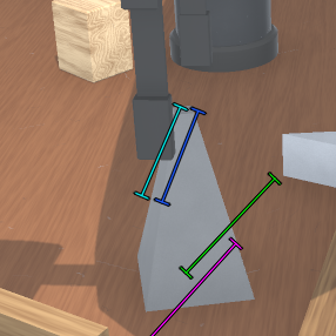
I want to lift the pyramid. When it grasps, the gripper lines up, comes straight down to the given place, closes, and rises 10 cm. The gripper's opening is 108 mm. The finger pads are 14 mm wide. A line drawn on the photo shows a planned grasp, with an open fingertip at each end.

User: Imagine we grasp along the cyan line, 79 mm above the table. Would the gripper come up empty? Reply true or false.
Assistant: false
